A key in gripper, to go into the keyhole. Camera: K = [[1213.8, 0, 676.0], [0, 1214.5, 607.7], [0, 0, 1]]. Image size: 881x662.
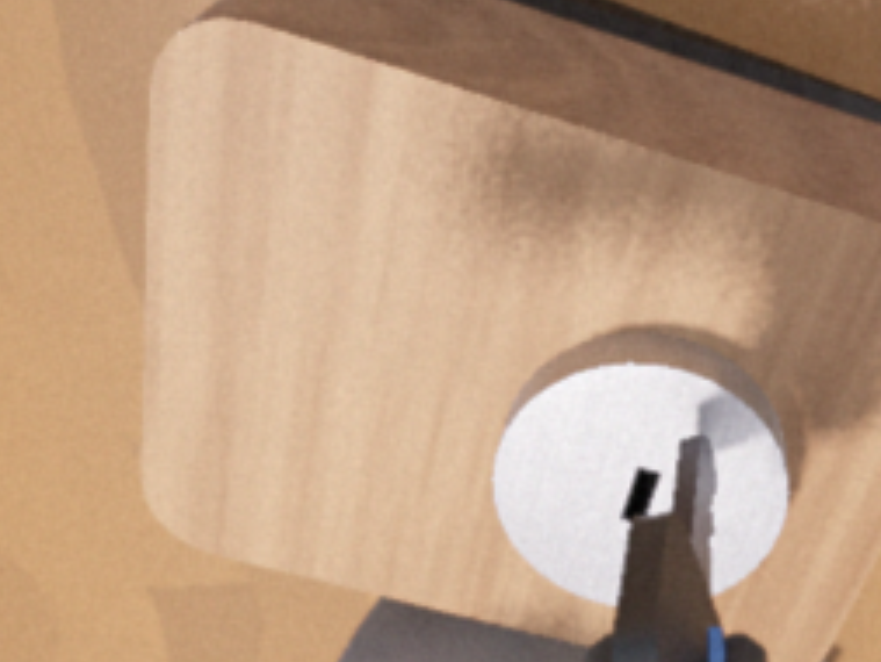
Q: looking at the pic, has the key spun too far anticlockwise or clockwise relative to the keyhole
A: anticlockwise
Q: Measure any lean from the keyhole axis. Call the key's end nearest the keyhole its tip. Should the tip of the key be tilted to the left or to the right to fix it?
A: The tip should be tilted to the left.
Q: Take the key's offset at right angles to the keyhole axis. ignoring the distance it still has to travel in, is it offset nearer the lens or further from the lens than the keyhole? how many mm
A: nearer the lens, 8 mm
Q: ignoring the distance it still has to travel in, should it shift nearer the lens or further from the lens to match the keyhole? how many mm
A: further from the lens, 8 mm
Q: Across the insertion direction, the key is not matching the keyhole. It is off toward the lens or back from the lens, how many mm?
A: Toward the lens, 8 mm.
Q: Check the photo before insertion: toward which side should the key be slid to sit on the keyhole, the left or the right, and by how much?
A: The left, 6 mm
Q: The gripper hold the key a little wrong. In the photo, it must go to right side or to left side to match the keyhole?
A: Left side
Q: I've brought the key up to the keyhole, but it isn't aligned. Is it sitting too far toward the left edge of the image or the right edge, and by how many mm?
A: The right edge, 6 mm
